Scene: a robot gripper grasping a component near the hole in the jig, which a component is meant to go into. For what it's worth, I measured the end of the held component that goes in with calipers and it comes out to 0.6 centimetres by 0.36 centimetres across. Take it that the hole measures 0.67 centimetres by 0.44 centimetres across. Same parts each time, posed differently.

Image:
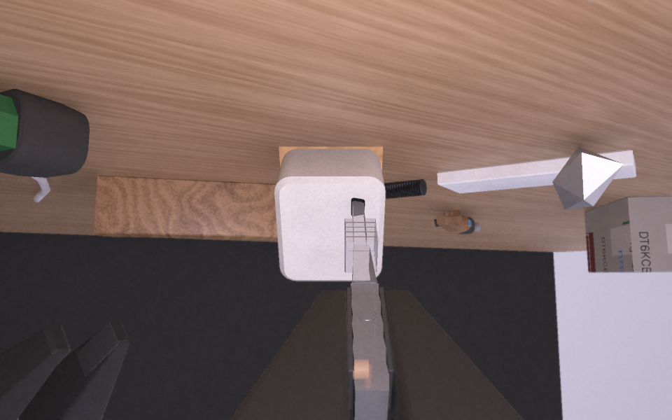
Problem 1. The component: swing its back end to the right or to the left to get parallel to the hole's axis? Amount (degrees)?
0°
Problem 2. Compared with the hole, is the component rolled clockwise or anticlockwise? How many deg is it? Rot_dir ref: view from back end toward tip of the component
0°

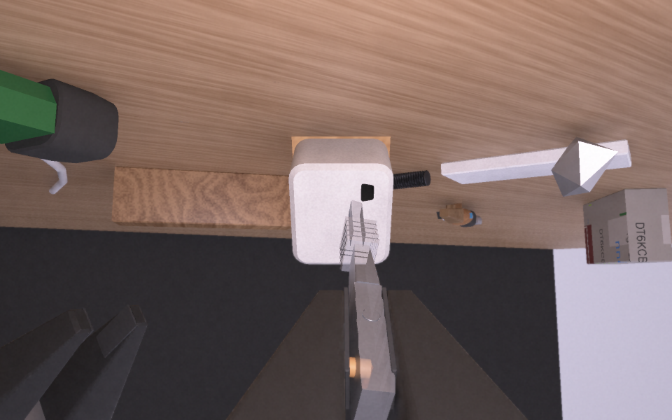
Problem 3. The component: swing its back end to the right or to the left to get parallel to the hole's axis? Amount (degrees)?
left, 1°
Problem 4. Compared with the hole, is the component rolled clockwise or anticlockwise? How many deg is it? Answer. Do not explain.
clockwise, 9°

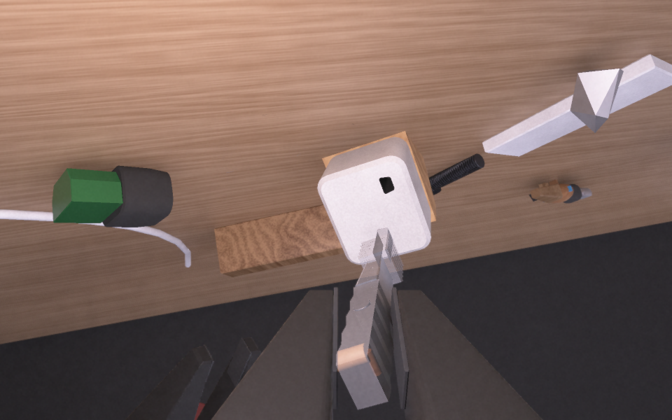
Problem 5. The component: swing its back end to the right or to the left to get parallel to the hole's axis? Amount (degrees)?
0°
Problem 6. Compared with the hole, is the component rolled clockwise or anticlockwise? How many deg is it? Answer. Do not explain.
anticlockwise, 3°

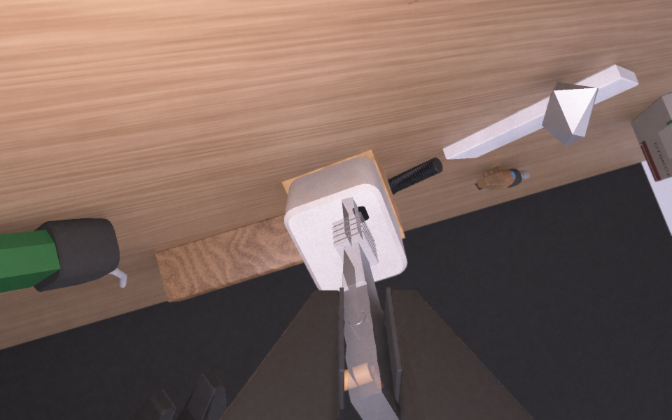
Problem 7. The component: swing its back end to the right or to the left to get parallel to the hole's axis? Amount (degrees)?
left, 1°
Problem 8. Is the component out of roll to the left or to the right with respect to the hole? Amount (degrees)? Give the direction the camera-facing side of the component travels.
left, 3°

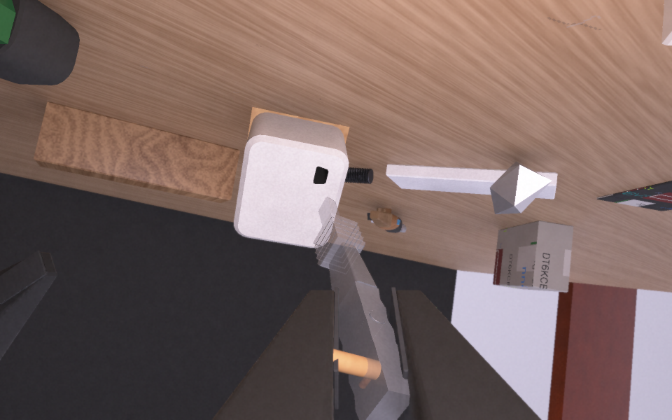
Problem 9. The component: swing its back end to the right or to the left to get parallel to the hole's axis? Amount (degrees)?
left, 6°
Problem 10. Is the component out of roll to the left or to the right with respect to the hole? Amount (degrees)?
right, 15°

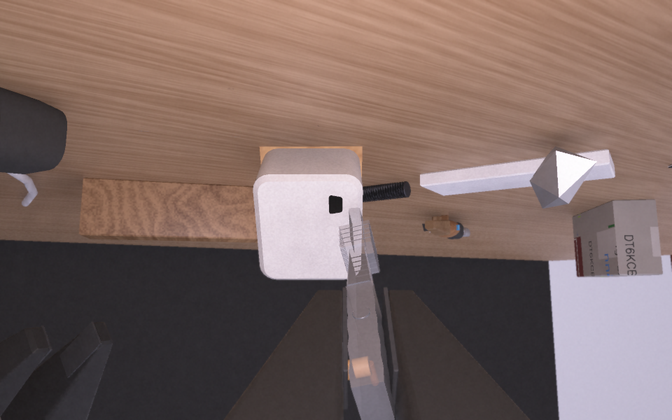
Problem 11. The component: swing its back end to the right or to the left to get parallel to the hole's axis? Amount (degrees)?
left, 1°
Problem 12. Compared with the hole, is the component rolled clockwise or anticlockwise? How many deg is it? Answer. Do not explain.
anticlockwise, 14°

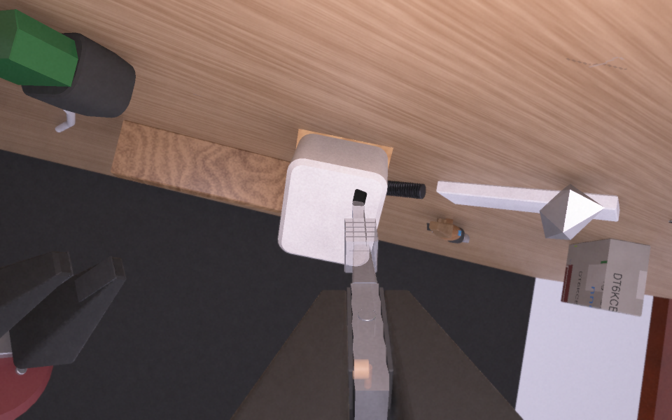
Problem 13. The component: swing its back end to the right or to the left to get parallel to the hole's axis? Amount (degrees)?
left, 5°
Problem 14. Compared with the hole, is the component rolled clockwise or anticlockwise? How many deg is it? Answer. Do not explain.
anticlockwise, 10°

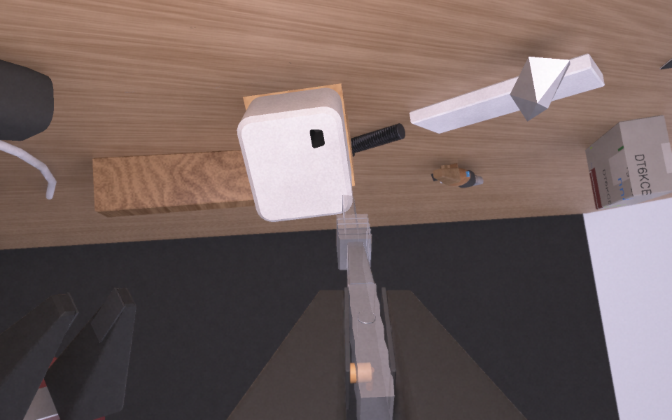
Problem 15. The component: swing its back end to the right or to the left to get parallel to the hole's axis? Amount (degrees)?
left, 3°
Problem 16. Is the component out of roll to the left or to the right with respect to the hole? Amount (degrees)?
right, 8°
